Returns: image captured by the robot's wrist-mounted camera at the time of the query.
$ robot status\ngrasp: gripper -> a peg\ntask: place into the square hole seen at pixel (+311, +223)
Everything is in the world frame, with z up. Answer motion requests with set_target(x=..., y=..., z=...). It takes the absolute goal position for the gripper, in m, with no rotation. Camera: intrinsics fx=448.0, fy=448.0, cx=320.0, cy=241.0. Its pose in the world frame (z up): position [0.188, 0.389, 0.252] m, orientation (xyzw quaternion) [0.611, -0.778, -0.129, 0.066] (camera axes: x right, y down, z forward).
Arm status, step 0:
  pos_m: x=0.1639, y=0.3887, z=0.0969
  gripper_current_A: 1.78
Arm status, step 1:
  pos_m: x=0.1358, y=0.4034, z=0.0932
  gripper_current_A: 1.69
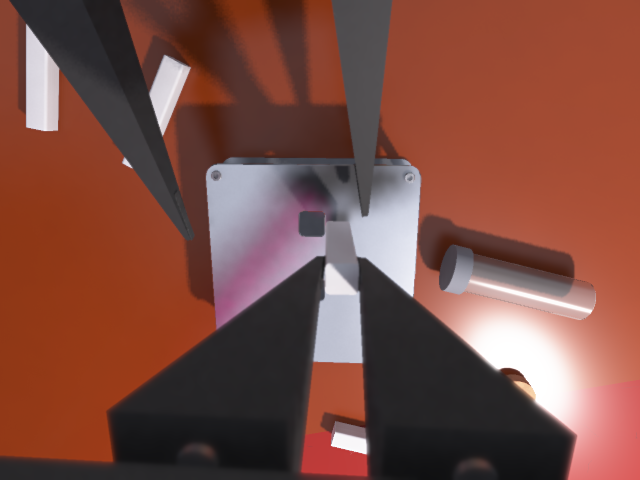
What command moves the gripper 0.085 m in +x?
set_target(x=0.2208, y=0.4034, z=0.0932)

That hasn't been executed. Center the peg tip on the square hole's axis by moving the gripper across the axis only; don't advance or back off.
set_target(x=0.1406, y=0.4149, z=0.0932)

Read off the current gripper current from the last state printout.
1.69 A
